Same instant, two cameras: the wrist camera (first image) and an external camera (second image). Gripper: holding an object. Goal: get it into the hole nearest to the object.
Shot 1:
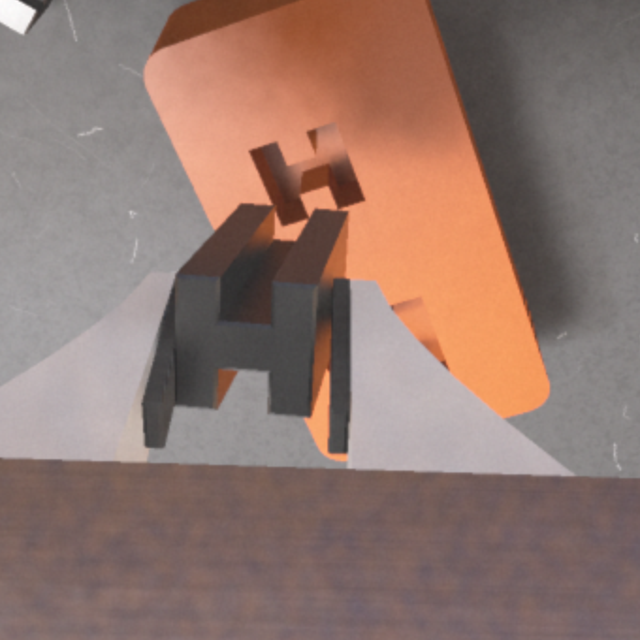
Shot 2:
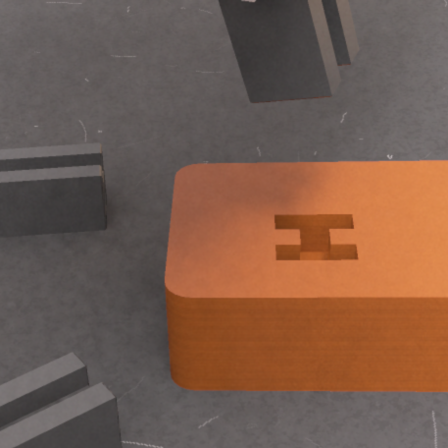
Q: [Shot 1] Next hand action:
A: Swing the object's tail end 7 degrees right and 15 degrees away from the camera, pivoting on its tip. Turn it 22 degrees counterclockwise, as seen from its tail end. Move the object 0.13 cm right and 0.32 cm away from the camera. Then push it straight in.
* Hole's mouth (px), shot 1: (307, 176)
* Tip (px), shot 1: (293, 258)
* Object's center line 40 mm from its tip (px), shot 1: (244, 346)
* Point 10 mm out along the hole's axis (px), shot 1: (305, 201)
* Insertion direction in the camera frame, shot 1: [-0.01, -0.50, 0.86]
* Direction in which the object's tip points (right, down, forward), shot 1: [0.08, -0.26, 0.96]
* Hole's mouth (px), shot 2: (315, 236)
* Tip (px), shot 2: (305, 77)
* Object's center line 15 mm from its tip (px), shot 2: (285, 2)
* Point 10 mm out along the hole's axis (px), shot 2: (317, 195)
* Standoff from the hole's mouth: 3.57 cm
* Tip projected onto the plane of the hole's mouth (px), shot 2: (298, 236)
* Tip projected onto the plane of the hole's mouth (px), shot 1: (302, 159)

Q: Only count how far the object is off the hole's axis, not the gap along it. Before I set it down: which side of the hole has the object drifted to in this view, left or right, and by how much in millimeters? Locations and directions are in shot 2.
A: Left, 3.4 millimeters

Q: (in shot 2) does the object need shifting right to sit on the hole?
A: yes
